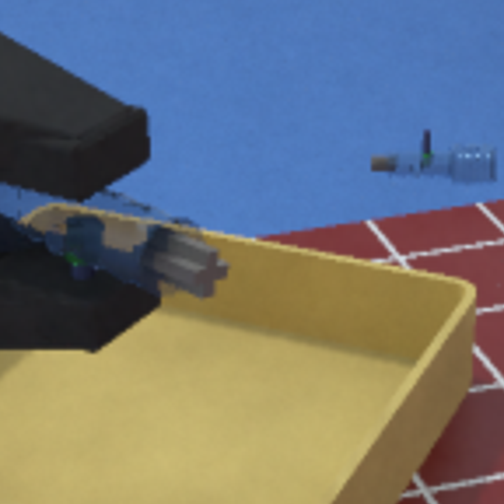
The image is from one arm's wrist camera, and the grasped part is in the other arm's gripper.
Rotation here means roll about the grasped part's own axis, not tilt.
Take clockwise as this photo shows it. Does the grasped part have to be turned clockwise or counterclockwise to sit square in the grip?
counterclockwise
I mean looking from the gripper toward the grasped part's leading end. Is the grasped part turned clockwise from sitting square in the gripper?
no
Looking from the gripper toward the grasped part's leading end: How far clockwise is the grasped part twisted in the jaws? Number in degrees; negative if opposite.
-12
